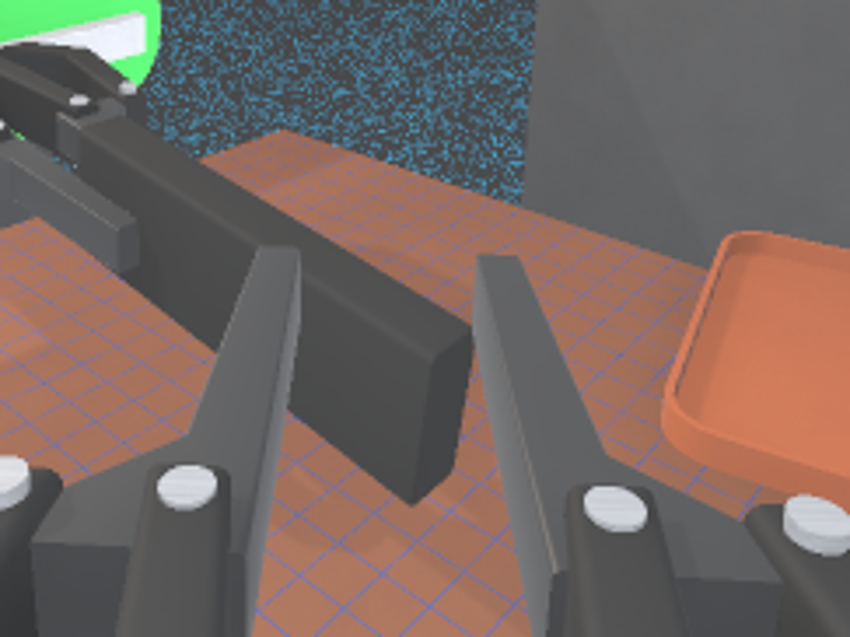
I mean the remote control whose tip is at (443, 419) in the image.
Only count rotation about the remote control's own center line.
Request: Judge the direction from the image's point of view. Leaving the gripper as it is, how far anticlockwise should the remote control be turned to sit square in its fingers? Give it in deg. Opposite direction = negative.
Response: 0
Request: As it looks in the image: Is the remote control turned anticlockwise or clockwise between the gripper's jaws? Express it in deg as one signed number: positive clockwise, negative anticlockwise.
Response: 0
